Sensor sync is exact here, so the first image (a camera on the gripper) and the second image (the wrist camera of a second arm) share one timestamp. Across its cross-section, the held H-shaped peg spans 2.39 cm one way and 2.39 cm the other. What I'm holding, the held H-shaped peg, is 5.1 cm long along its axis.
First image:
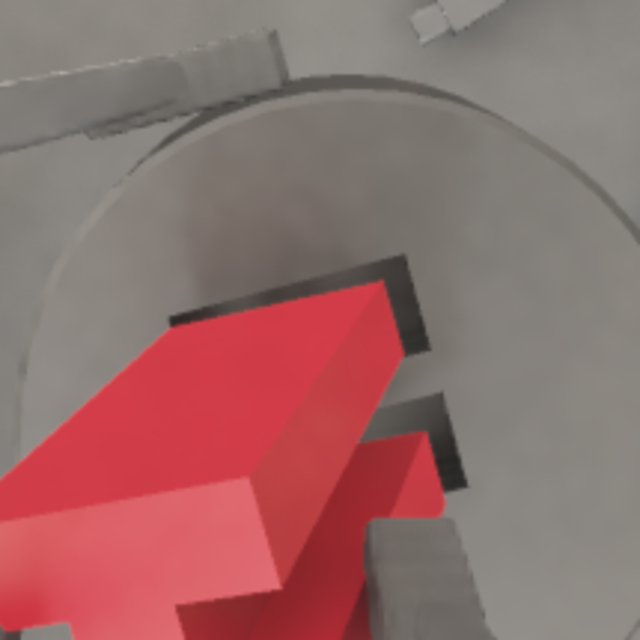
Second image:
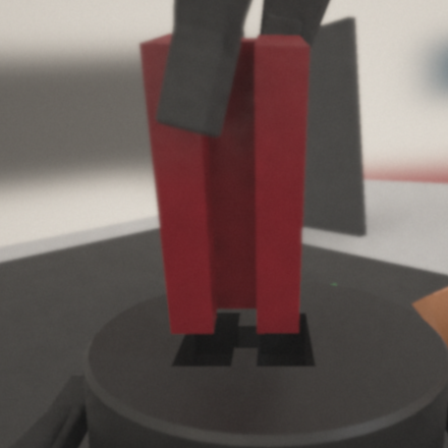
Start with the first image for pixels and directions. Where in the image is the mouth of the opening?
(318, 402)

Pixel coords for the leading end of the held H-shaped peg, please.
(305, 414)

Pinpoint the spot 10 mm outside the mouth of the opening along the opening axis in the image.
(319, 430)

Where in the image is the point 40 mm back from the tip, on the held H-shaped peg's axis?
(184, 596)

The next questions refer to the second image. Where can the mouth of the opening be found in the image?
(247, 336)

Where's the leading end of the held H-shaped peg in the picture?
(238, 297)

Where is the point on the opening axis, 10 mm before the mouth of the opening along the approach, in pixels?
(247, 292)

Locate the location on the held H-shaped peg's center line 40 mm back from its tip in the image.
(233, 104)

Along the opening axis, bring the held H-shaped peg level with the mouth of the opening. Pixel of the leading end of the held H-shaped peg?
(238, 338)

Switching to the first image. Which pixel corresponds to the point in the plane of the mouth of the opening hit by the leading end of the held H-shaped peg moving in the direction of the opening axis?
(304, 389)

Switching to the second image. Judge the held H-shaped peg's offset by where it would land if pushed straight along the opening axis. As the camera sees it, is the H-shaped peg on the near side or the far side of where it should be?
the near side

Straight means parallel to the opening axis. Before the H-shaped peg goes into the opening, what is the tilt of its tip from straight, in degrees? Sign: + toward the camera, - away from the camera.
-14.1°

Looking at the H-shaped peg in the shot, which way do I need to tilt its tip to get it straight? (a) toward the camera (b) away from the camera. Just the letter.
a

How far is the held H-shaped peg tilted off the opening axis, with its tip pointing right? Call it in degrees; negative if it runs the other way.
1.1

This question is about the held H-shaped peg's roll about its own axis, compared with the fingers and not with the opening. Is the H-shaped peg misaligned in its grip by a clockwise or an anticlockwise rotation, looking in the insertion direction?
Anticlockwise

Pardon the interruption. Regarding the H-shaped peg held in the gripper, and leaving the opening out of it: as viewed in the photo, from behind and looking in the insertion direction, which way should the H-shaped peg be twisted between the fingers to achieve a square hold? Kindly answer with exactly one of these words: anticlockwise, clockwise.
clockwise

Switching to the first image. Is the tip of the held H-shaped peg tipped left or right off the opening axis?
Right

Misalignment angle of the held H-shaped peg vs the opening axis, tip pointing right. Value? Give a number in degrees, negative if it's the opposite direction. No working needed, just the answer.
13.8
